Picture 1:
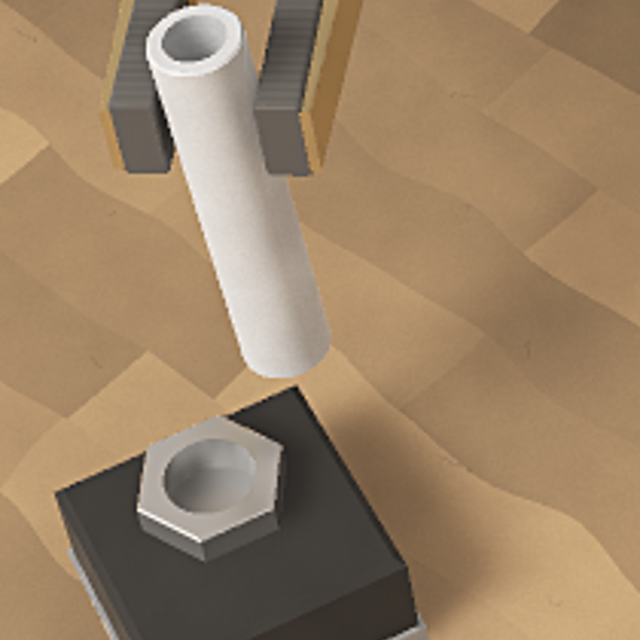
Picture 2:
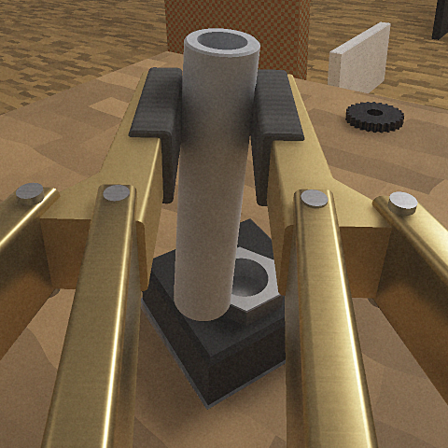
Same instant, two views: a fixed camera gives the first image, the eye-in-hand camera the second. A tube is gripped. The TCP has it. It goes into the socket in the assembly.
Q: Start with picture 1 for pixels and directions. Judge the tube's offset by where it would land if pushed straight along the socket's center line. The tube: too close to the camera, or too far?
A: Too far
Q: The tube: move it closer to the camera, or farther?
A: Closer
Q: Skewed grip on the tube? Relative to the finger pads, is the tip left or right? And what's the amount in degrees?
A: right, 3°
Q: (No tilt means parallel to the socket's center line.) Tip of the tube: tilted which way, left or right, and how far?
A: 3° to the right
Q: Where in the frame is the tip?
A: [286, 343]
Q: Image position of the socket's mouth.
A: [209, 476]
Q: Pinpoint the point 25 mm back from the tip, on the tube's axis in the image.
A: [263, 266]
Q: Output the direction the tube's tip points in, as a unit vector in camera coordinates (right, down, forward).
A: [0.16, 0.65, 0.74]
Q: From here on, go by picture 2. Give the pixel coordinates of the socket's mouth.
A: [242, 276]
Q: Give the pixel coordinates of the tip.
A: [202, 297]
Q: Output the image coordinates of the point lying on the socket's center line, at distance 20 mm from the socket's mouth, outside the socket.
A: [245, 237]
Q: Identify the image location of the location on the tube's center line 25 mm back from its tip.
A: [206, 241]
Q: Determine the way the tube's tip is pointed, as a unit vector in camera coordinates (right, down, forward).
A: [-0.06, 0.88, 0.48]
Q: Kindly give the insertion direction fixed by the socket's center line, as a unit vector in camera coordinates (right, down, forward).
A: [-0.01, 0.88, 0.48]
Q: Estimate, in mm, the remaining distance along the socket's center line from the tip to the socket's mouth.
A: 15.2 mm
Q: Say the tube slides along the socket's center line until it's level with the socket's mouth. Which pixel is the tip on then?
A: [202, 327]
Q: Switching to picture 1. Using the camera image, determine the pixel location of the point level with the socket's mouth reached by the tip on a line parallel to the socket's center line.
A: [296, 387]
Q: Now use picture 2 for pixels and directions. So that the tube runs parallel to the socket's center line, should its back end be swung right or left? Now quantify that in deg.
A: left, 3°
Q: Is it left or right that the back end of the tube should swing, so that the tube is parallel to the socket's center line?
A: left
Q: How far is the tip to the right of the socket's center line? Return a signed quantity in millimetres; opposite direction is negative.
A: -14.5
